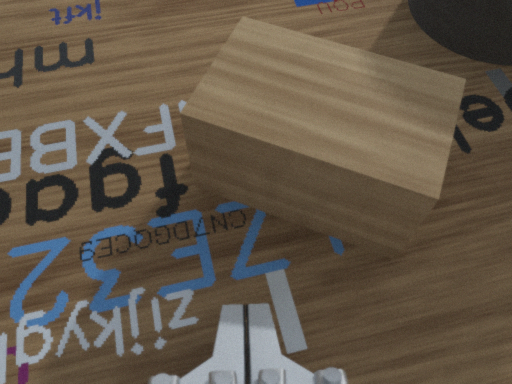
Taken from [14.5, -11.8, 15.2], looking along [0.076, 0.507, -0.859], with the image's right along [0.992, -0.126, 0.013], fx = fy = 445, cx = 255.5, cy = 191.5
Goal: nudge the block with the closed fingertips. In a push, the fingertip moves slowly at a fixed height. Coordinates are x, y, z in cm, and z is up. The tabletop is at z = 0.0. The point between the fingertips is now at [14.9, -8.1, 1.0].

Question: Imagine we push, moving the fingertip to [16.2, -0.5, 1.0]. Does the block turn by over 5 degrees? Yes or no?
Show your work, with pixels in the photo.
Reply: The push goes from [246, 320] to [257, 128].
In the photo, it goes mostly up.
The center of mass is at [318, 137]. Projected to the push's height, it's at [314, 157].
The push's line passes left of the center of mass.
Pushing up, left of the center of mass, turns it clockwise.
Answer: Yes

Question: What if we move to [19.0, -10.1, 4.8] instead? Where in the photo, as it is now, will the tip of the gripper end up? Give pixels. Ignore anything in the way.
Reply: [435, 341]
